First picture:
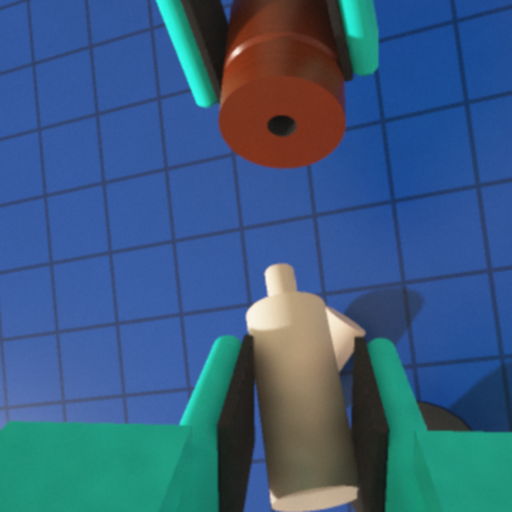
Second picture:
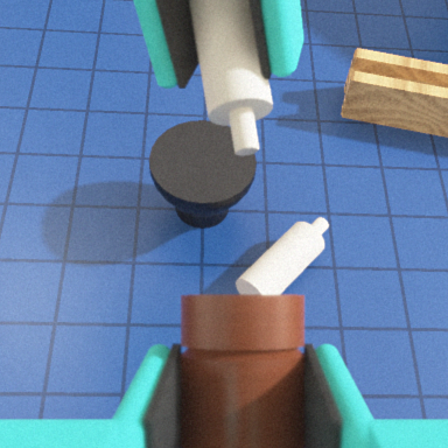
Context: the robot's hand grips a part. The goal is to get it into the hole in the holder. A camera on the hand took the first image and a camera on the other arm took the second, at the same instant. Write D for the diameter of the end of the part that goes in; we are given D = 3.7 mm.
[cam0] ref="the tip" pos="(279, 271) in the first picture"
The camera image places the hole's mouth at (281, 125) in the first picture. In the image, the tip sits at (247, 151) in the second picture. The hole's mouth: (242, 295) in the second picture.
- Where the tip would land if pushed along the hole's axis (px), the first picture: (284, 144)
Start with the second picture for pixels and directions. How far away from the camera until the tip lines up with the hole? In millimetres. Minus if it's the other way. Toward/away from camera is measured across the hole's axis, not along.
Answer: -3.7
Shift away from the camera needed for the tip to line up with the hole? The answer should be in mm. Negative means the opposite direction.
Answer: -3.7
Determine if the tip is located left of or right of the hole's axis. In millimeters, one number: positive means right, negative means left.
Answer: +0.7
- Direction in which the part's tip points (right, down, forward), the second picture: [0.16, 0.98, -0.07]
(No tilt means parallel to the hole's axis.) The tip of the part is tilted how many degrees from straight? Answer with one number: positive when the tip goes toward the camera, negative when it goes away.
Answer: +3°
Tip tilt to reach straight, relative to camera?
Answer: 3° away from the camera.
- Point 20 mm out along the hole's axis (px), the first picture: (276, 242)
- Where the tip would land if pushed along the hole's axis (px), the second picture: (247, 295)
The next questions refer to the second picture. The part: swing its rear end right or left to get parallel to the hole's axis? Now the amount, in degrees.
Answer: 9° right
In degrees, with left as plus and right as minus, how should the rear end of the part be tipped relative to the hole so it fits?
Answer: -9°
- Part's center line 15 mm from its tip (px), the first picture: (296, 377)
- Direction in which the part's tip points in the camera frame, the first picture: [-0.14, -0.86, 0.49]
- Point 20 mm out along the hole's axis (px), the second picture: (242, 157)
